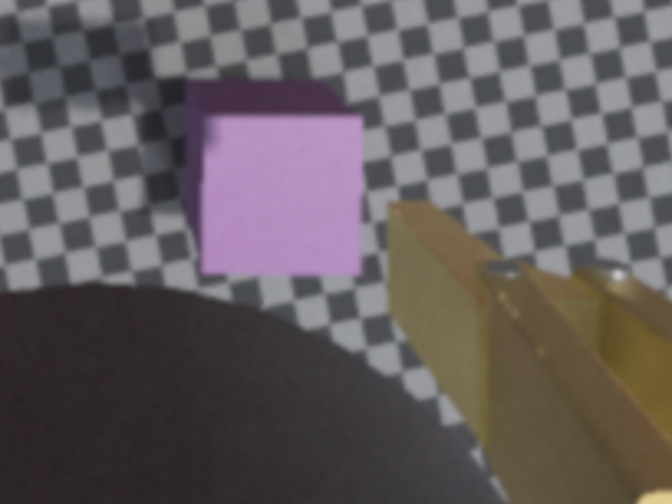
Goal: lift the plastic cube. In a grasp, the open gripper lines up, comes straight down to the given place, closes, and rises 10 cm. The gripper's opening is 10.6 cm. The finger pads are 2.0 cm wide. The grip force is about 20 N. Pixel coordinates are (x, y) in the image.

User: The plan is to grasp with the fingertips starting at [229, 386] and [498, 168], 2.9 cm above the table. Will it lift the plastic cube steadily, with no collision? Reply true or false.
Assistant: false
